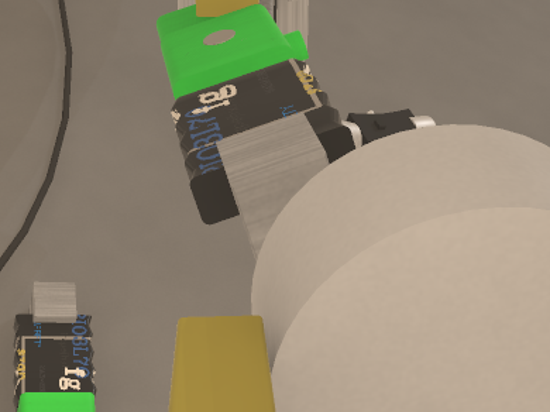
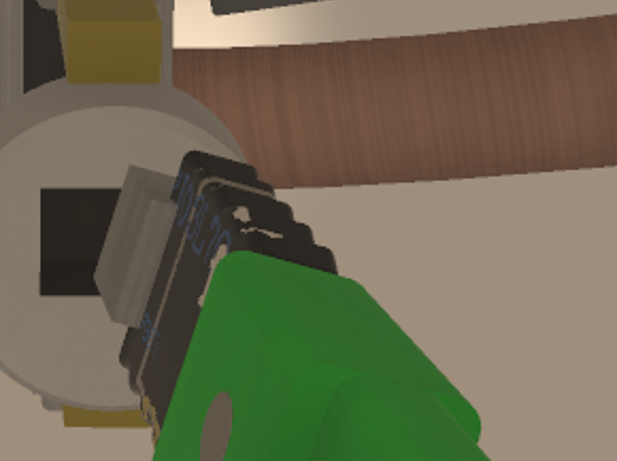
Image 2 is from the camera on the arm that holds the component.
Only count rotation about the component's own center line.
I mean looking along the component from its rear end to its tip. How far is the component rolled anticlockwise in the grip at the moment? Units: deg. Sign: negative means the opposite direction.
-17.0

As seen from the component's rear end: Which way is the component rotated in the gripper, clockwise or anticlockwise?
Clockwise

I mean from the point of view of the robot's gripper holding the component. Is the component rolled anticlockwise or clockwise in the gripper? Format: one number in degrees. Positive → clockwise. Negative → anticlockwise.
17.0

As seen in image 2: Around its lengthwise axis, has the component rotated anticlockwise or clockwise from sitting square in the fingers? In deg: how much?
17.0° clockwise
